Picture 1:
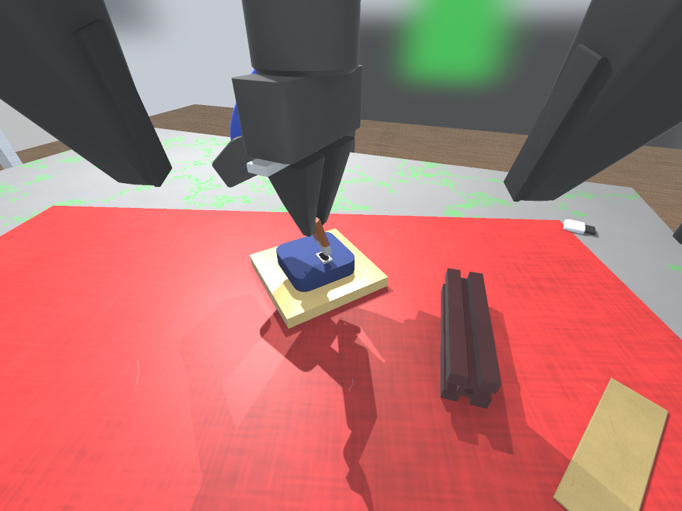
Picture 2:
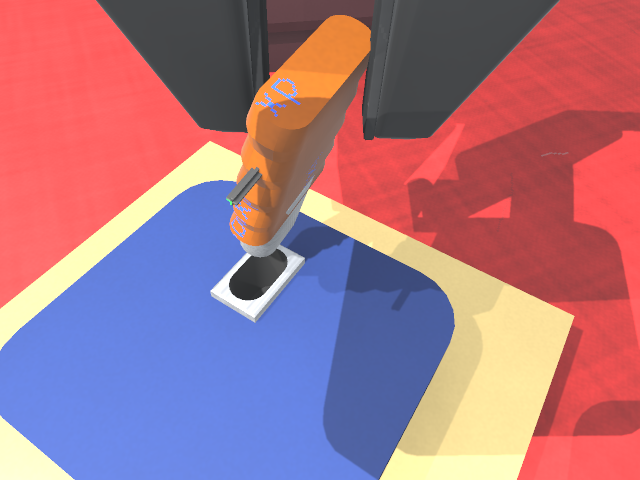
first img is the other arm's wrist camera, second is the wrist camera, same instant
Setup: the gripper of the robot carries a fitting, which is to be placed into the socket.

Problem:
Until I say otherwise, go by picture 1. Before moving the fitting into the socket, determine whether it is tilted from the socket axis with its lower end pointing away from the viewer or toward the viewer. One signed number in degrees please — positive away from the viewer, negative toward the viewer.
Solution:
3.2
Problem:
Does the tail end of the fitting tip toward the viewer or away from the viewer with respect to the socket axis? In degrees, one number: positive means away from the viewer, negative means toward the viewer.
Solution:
-3.2
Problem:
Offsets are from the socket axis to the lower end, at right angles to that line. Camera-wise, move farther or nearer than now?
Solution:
Farther
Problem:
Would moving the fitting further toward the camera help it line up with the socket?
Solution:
No
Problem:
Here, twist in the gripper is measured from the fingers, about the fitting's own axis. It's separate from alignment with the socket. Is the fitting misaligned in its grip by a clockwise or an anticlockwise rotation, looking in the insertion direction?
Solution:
Clockwise
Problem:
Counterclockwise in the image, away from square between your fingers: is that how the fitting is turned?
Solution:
No
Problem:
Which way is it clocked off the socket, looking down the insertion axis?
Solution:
Counterclockwise
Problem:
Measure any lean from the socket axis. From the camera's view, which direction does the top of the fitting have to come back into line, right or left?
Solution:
Right
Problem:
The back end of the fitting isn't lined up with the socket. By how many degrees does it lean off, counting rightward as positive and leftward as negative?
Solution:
-17.3°
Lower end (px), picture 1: [326, 252]
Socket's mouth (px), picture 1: [324, 256]
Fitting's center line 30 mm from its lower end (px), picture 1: [315, 226]
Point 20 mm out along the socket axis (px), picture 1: [323, 238]
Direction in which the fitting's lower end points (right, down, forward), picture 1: [0.29, 0.72, 0.64]
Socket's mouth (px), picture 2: [258, 272]
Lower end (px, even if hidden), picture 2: [267, 229]
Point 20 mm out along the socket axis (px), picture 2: [251, 196]
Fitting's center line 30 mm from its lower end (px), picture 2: [301, 123]
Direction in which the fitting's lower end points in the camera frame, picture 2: [-0.23, 0.43, 0.87]
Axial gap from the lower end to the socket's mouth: 7.5 mm
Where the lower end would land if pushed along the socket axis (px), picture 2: [269, 254]
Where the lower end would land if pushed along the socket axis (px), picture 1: [327, 258]
